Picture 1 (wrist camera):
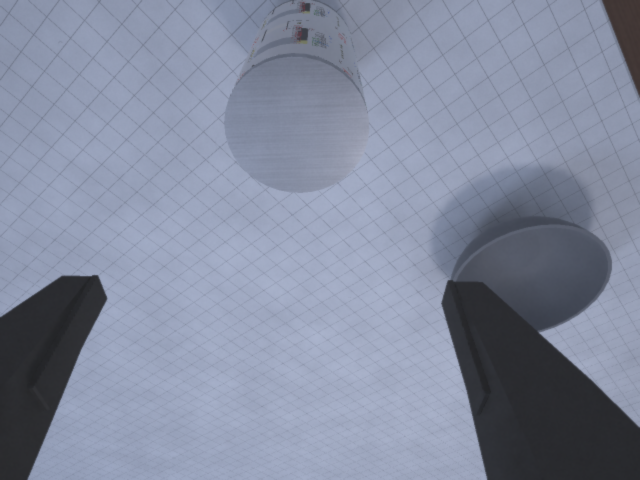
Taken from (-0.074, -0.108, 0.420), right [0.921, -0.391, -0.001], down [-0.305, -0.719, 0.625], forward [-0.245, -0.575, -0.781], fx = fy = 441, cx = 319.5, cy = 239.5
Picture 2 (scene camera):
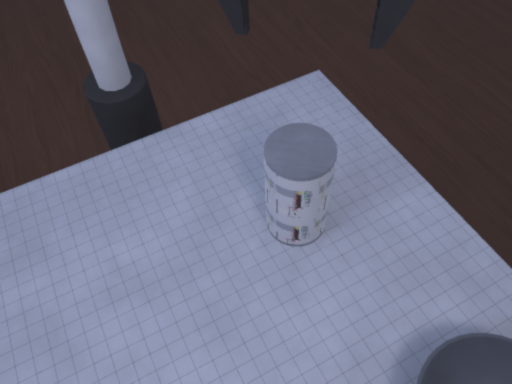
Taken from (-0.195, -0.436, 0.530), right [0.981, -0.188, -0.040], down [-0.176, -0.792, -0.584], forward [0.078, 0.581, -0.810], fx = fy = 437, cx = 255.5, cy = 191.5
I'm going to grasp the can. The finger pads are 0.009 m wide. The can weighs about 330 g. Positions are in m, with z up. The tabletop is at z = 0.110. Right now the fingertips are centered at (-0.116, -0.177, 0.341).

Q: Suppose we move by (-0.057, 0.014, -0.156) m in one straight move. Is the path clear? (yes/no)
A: no

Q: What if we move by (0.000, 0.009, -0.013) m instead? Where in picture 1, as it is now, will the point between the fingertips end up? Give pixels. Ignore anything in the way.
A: (263, 232)

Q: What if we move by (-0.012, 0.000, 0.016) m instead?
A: (224, 351)
